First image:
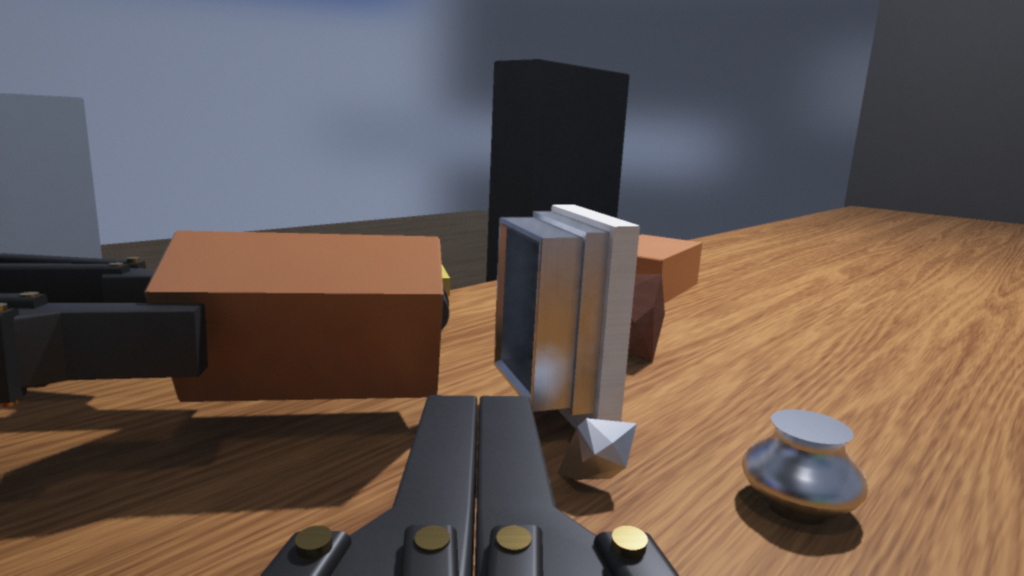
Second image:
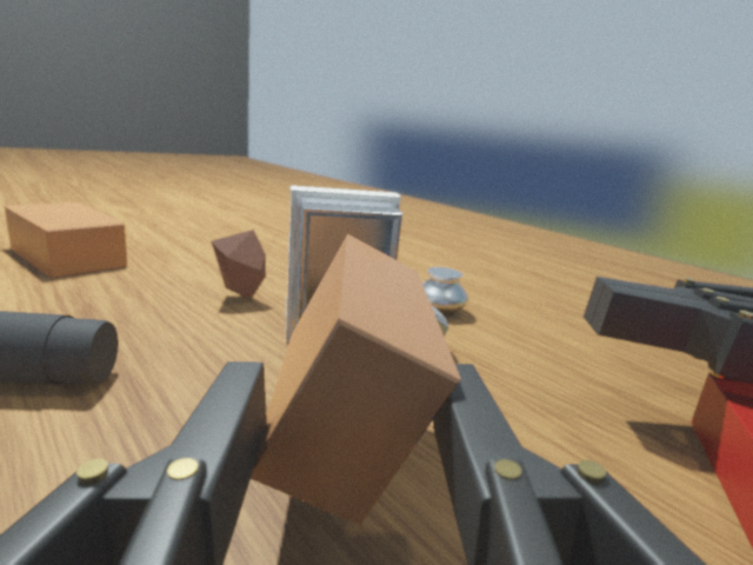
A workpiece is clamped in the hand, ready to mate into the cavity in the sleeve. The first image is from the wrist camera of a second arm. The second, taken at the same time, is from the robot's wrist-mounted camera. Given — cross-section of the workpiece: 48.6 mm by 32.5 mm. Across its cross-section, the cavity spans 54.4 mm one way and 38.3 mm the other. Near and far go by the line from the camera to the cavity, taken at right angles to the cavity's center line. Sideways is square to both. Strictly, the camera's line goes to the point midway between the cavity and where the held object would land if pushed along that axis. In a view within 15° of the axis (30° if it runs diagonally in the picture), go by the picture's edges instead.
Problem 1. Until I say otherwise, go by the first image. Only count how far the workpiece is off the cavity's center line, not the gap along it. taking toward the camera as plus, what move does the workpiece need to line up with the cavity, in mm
+2.4 mm
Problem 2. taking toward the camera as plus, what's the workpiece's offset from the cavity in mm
-2.4 mm
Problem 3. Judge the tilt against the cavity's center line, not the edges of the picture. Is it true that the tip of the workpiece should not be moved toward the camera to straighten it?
Yes
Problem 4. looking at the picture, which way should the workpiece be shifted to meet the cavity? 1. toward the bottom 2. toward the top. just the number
2
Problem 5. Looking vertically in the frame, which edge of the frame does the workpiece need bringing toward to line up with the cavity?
The top edge
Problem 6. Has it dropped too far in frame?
Yes
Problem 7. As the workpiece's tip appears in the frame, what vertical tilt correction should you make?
Tip tilted up
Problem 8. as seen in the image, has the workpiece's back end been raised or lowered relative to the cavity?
it's been raised.
